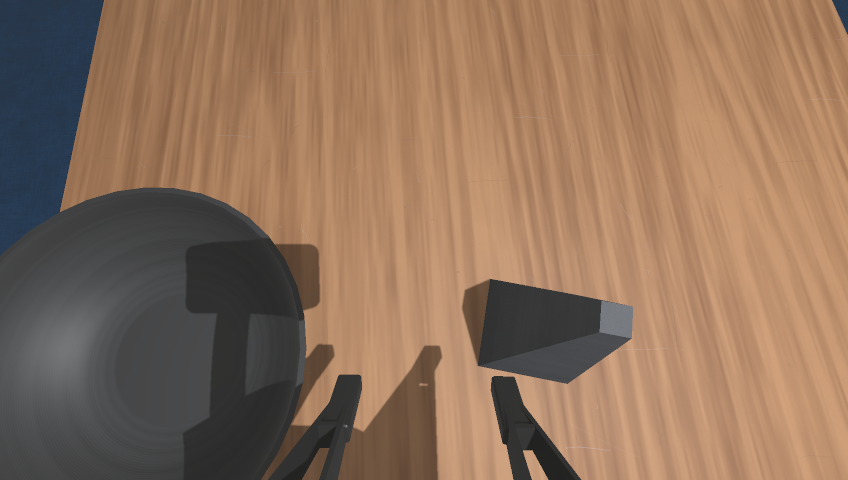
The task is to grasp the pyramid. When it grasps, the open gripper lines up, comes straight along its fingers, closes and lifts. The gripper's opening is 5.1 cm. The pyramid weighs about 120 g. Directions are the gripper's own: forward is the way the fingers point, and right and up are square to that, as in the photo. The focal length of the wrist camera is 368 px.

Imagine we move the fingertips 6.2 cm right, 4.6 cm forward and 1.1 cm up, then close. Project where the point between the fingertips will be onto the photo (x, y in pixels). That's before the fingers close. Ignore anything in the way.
(550, 301)

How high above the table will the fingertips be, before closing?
4.8 cm

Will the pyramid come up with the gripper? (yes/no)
yes
